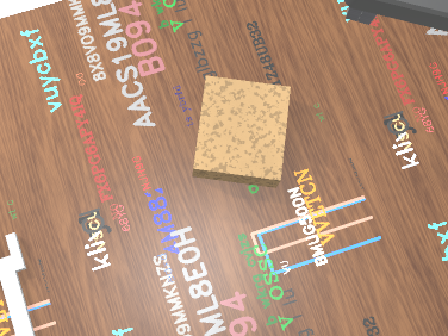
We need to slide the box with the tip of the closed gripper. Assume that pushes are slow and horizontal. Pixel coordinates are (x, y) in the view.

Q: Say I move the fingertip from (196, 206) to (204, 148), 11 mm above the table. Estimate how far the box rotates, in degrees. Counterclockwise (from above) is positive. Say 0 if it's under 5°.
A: -20
